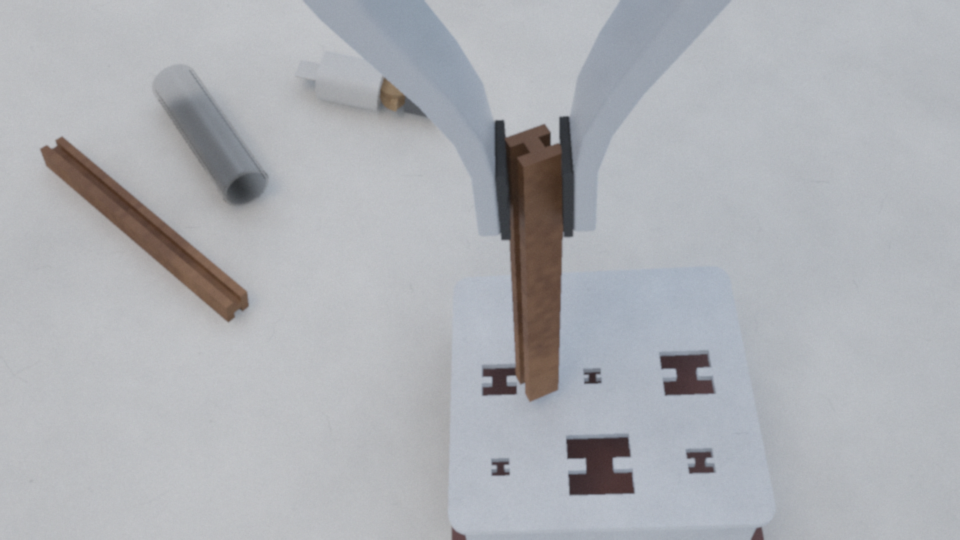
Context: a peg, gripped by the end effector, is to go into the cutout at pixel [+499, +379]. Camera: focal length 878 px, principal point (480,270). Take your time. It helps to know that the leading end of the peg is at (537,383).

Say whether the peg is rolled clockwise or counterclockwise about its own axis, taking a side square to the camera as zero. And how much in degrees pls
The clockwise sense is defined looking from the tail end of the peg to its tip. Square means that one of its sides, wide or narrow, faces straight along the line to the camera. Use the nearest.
counterclockwise, 25°

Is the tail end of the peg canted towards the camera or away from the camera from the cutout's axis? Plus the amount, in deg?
away, 1°

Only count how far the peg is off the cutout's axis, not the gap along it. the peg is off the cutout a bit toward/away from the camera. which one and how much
toward, 5 mm

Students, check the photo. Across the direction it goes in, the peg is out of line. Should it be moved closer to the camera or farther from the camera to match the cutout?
Farther

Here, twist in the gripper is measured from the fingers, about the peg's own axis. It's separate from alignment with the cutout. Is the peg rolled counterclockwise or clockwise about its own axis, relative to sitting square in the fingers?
counterclockwise

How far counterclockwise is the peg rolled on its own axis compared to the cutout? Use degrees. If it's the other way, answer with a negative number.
24

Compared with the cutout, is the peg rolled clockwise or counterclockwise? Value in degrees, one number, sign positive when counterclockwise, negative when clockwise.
24

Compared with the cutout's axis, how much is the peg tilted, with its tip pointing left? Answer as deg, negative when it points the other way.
1

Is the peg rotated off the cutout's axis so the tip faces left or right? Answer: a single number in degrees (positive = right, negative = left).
-1
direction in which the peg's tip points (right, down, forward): [0.06, 0.60, 0.80]
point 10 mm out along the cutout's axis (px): (496,360)
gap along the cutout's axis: 4 mm
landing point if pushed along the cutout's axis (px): (537,391)
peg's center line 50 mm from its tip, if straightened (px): (530,271)
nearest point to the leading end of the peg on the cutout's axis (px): (498,371)
